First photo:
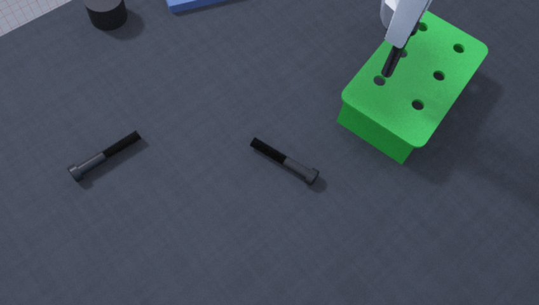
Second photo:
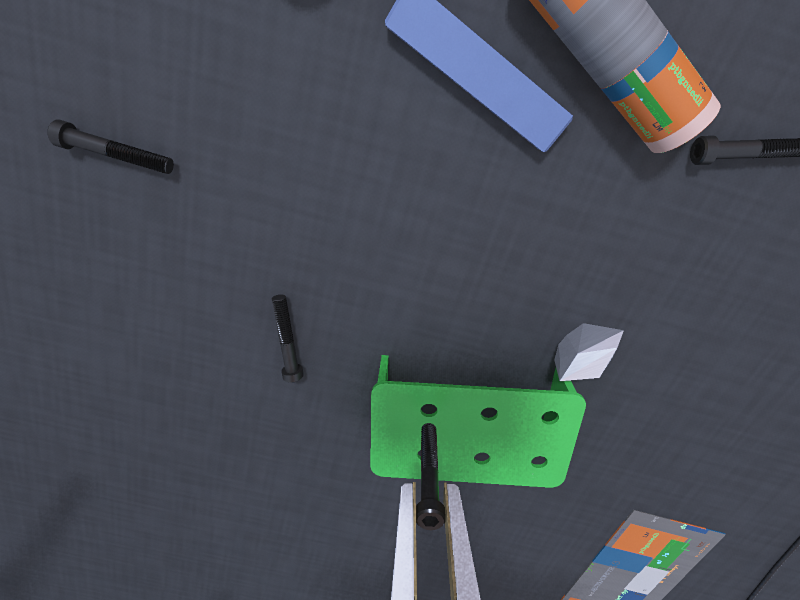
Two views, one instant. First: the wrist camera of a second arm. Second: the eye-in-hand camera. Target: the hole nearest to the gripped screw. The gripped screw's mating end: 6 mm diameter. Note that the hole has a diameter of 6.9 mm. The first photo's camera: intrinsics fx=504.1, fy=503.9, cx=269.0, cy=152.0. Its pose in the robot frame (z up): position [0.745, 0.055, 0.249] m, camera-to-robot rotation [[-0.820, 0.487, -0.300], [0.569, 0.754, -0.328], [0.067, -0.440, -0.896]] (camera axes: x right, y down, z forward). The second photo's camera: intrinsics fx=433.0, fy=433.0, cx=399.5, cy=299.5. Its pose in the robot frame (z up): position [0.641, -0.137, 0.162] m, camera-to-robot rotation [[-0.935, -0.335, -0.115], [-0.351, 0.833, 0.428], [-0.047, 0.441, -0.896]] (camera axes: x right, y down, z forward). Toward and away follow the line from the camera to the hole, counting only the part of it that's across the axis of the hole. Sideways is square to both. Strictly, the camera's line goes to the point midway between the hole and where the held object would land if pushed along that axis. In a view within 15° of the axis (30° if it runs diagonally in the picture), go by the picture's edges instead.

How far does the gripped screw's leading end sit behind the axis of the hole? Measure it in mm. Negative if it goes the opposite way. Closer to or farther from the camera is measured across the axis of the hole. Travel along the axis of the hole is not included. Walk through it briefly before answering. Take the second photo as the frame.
The second photo: tip at [428, 428], hole at [429, 410]
The first photo: tip at [386, 73], hole at [379, 80]
Let g be the gap along the axis, d the offset away from the second photo's camera, and s the offset to the right in the second photo
s ≈ -0.2 mm
In the second photo it looks 6.7 mm out along the axis: 0.65 g + 0.76 d = 6.7
In the first photo it looks 1.7 mm across the axis (right is positive): 0.99 d + 0.11 s = 1.7
Solving: g = 8.3 mm, d = 1.7 mm
Answer: 1.7
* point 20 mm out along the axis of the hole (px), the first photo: [389, 58]
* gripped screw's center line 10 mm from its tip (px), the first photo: [391, 61]
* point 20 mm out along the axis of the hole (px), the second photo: [429, 447]
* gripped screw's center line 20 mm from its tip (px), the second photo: [429, 469]
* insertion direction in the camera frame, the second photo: [0.05, -0.44, 0.90]
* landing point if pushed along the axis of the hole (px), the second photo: [428, 413]
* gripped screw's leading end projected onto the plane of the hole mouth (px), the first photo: [382, 82]
